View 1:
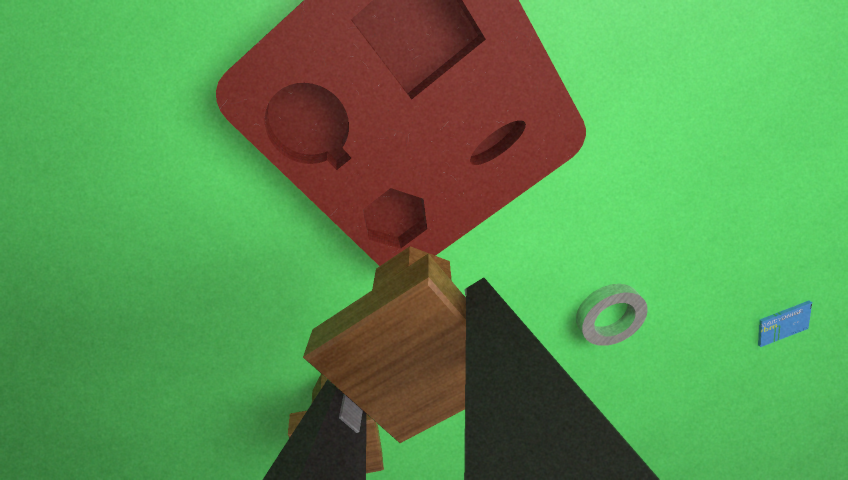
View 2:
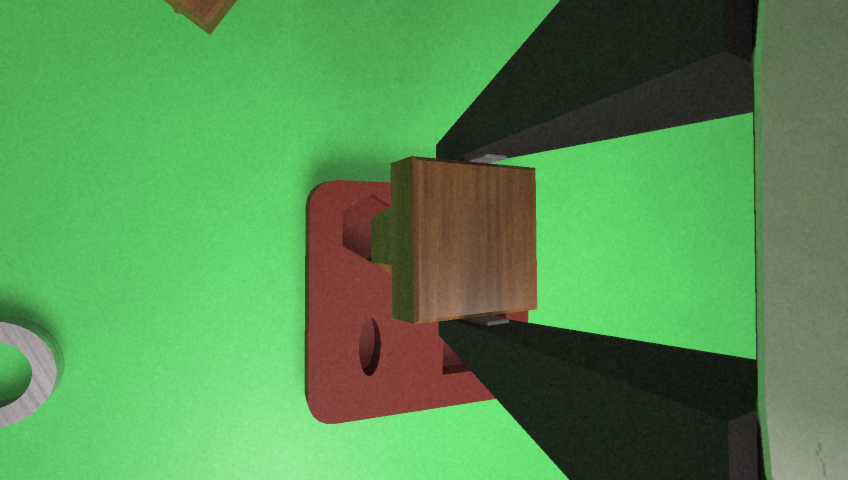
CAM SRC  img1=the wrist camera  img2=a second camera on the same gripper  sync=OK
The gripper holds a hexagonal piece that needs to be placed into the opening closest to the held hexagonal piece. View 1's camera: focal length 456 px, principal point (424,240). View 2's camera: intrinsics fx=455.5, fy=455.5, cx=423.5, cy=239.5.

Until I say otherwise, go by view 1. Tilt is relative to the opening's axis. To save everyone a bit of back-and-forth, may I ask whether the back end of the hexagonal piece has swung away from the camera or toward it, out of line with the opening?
Toward

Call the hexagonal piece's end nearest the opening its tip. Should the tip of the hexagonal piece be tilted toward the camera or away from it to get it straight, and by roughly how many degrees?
Toward the camera, 6°

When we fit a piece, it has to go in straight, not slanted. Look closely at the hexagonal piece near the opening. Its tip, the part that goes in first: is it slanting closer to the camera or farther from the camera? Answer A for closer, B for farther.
B

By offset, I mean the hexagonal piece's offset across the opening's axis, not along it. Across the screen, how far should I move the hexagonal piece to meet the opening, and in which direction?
1.5 mm to the left

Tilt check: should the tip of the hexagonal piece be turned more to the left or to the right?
left
